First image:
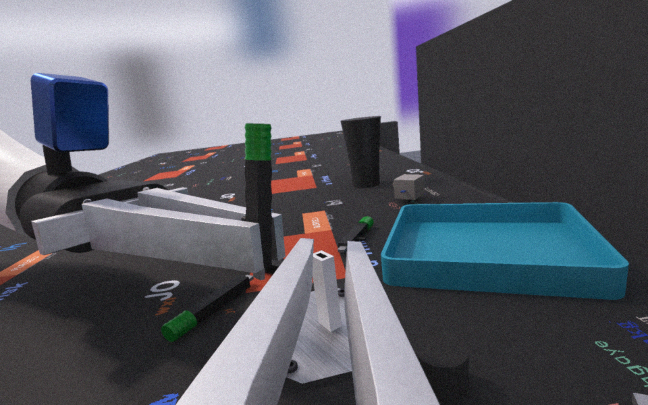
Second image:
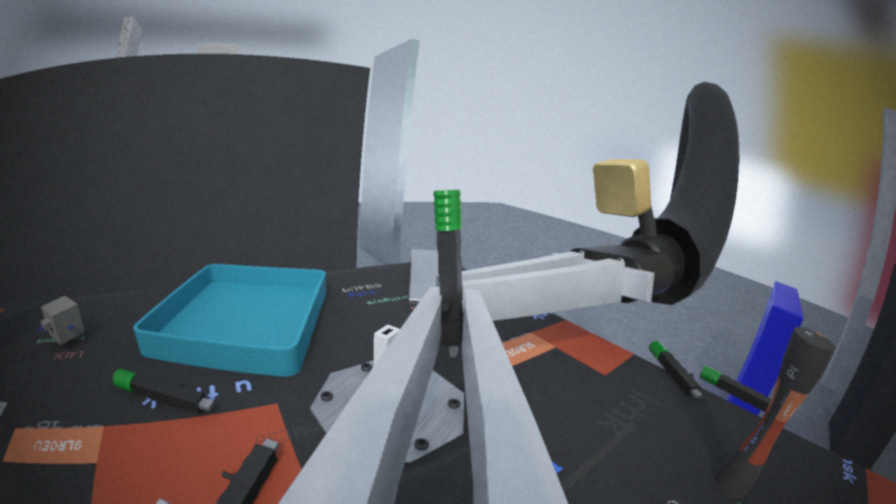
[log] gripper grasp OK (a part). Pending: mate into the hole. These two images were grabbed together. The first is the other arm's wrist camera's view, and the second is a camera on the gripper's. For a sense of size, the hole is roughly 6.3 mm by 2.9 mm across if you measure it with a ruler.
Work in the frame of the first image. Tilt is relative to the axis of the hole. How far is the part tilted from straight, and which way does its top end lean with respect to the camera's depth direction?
3.6 degrees, top end away from the camera
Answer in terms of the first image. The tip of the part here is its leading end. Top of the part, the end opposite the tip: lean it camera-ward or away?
Camera-ward
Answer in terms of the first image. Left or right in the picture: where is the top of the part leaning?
Right
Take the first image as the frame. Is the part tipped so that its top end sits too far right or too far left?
right
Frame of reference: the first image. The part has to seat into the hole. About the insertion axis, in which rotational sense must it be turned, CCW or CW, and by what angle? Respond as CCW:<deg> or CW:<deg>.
CW:11.9
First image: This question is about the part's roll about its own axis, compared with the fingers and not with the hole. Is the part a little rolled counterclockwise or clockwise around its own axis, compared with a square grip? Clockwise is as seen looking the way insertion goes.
clockwise
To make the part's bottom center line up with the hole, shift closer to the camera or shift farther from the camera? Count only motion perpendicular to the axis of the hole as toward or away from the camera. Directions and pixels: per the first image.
farther
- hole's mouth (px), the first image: (321, 255)
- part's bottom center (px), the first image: (258, 278)
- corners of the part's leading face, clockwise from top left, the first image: (253, 276), (257, 275), (264, 279), (260, 280)
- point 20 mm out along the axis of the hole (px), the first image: (316, 216)
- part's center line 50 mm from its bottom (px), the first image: (258, 162)
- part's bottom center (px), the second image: (454, 354)
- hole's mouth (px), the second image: (387, 331)
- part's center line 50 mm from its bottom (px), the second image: (448, 232)
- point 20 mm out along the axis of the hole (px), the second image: (389, 290)
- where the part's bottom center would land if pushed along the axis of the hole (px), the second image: (453, 355)
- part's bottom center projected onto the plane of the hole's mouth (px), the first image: (259, 279)
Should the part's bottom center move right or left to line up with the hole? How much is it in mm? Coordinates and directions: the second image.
left, 29 mm
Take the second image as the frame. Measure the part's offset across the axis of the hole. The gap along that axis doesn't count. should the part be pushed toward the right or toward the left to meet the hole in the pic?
toward the left
